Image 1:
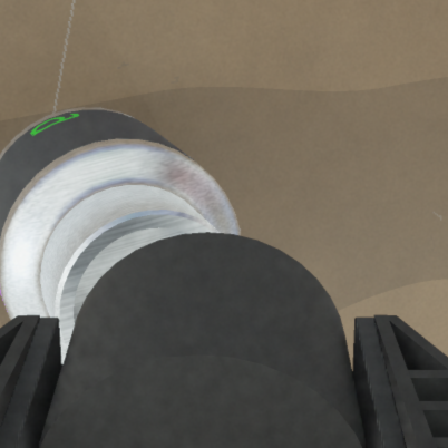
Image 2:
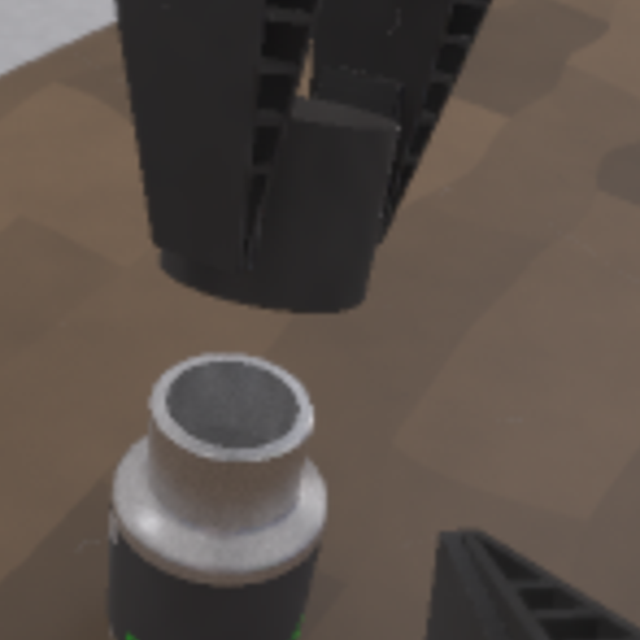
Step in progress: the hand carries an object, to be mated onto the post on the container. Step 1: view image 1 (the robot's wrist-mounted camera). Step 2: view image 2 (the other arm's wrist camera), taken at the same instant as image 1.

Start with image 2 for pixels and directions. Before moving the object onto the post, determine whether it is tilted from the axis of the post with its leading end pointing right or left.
left
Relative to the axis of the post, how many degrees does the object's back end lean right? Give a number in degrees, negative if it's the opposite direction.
3
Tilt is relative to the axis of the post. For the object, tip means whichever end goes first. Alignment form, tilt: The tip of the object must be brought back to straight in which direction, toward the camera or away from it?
The tip must be brought back 19° away from the camera.
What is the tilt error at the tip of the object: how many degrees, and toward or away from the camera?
19° toward the camera
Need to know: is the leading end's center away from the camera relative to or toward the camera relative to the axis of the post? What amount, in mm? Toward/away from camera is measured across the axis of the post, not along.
toward, 2.2 mm
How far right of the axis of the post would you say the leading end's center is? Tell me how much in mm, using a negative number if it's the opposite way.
2.2
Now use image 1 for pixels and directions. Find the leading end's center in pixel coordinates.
(209, 357)
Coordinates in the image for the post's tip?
(154, 306)
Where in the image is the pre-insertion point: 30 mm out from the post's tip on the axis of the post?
(206, 382)
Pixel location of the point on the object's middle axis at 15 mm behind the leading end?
(205, 426)
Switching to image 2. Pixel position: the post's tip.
(232, 402)
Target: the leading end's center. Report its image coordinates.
(262, 278)
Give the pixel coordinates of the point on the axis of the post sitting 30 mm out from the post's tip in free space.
(250, 266)
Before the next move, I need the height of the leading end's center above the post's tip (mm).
29.3 mm
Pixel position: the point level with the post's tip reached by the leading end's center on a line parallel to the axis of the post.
(243, 412)
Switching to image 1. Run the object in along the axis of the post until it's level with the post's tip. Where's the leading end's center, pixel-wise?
(157, 286)
